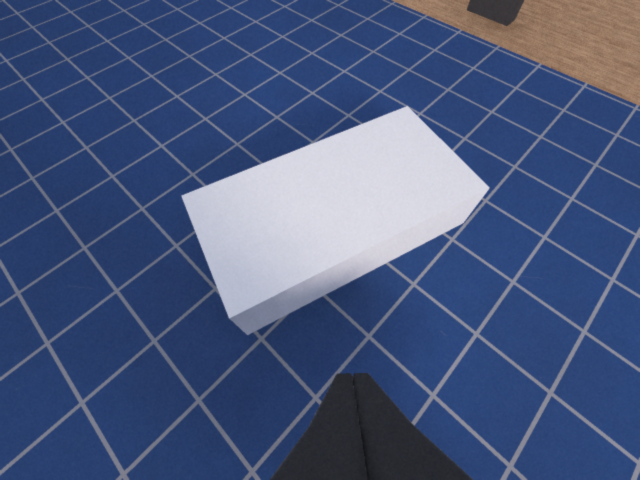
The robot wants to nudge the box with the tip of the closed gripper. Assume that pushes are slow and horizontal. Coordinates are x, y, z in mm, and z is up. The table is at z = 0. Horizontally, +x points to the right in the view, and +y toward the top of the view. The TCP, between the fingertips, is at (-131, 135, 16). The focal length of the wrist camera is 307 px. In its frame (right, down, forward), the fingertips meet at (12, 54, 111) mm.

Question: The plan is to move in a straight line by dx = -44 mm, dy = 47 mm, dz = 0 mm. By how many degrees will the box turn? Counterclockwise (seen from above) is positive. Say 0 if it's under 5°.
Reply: -19
